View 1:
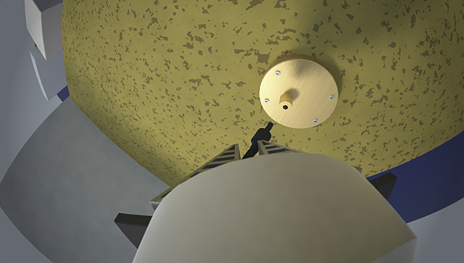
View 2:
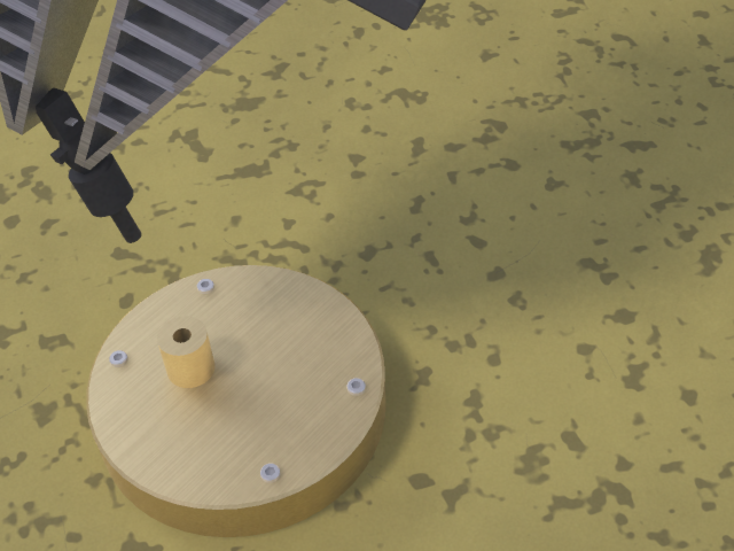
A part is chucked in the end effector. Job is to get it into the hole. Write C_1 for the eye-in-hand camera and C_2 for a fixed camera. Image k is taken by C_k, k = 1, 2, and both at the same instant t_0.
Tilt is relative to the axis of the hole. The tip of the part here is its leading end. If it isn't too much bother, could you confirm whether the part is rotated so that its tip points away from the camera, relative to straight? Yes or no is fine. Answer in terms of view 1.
No

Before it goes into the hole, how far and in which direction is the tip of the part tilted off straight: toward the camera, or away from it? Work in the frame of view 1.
2° toward the camera

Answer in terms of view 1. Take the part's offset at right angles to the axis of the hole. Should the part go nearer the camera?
No

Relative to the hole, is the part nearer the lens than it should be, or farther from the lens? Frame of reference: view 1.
Nearer

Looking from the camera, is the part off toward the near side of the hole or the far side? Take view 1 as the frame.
Near side

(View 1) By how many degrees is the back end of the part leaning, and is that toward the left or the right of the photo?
16°, toward the left.

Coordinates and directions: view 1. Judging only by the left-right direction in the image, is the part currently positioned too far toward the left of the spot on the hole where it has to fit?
Yes
